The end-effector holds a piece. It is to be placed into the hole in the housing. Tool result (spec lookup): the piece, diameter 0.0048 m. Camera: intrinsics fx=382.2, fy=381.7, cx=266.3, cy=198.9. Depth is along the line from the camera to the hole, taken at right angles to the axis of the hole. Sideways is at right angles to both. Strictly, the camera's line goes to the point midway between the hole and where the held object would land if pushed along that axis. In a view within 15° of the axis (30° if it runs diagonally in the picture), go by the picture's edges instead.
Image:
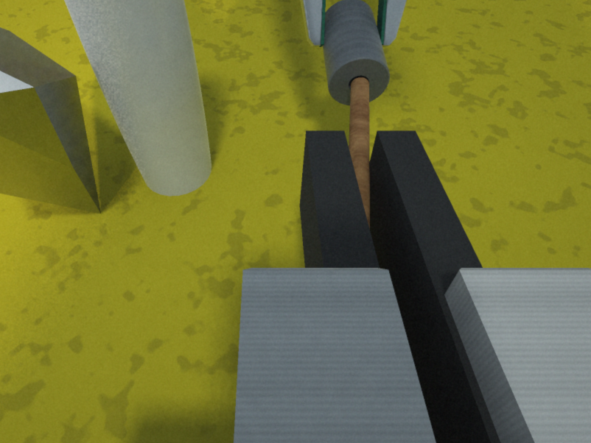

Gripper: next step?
Tilt the piece's rear end 8 degrees right and 3 degrees away from the camera, pivoting on its tip. Then slide it straight in.

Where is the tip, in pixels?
(359, 84)

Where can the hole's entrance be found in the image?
(358, 83)

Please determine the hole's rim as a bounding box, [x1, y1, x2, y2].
[348, 75, 369, 91]

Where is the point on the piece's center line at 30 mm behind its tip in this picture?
(358, 172)

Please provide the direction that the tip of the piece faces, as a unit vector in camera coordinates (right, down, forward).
[0.15, -0.82, 0.56]

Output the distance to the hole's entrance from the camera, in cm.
11.0 cm

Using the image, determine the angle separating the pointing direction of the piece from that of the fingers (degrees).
14 degrees

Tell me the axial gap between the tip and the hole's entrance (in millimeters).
0.5 mm

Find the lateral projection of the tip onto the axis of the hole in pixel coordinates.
(358, 85)
